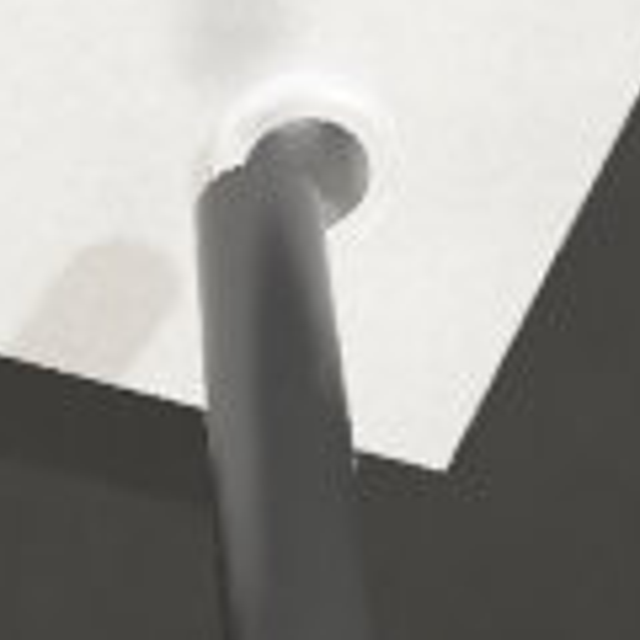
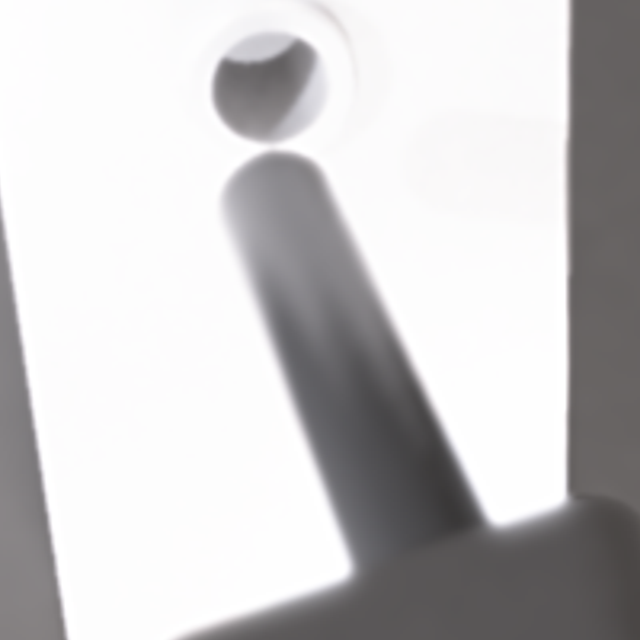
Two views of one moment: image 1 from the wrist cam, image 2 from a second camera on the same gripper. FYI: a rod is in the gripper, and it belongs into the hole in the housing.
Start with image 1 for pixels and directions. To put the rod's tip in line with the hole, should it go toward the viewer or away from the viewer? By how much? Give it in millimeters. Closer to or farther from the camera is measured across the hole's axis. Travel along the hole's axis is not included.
2.6 mm away

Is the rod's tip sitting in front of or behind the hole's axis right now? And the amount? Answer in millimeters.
2.6 mm in front

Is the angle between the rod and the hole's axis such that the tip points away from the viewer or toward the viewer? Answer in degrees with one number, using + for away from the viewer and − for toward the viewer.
-5

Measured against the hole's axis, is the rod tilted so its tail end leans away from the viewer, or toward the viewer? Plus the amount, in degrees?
5° away

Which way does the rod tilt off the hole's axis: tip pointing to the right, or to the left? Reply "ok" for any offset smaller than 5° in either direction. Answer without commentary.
ok

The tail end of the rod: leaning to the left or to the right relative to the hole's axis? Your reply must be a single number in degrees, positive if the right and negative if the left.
-1
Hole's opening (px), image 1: [305, 176]
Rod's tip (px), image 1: [257, 217]
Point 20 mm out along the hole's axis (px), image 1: [333, 354]
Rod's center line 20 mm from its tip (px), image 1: [279, 435]
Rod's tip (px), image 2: [275, 205]
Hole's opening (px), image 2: [270, 88]
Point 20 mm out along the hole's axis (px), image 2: [305, 233]
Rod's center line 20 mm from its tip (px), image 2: [339, 356]
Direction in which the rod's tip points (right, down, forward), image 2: [-0.15, -0.57, 0.80]
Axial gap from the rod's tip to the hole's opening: 8.4 mm
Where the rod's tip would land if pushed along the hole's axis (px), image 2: [262, 147]
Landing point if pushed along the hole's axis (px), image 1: [249, 148]

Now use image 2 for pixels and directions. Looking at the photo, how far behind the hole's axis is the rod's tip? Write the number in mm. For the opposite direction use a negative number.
3.9

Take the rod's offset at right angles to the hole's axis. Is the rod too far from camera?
Yes
